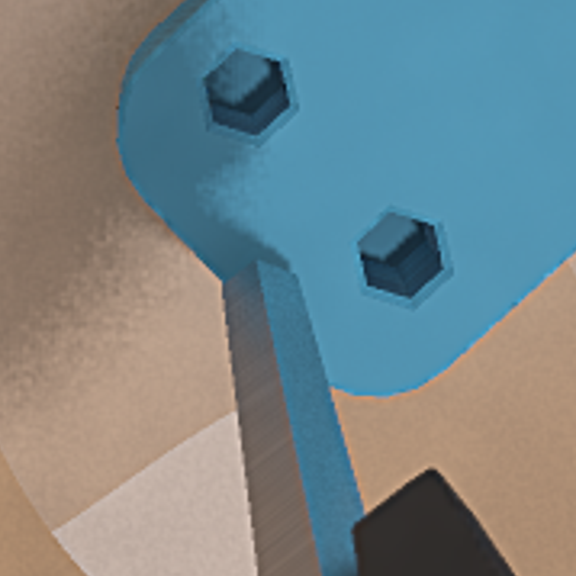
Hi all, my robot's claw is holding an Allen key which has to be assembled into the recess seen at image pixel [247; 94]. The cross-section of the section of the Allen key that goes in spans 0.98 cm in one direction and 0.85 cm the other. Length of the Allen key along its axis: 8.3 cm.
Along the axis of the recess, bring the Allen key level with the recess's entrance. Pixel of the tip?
(260, 291)
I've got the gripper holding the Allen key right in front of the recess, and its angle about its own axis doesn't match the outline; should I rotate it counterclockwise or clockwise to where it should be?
Rotate it 4° counterclockwise.
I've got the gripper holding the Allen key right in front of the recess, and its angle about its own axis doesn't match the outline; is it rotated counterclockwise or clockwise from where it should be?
It's rotated 4° clockwise from where it should be.
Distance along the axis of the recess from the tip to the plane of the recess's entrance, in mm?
Unclear when looking along the axis: roughly 0 to 7 mm. A look from the side would help.
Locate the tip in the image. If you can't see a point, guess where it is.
(262, 300)
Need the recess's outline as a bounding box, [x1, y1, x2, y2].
[204, 51, 290, 136]
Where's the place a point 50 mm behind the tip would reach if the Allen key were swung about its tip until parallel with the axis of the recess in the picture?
(306, 518)
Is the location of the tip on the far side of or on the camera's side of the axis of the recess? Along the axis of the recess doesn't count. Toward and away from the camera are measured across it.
Far side
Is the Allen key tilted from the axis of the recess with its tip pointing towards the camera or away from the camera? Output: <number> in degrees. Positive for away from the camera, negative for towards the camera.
0
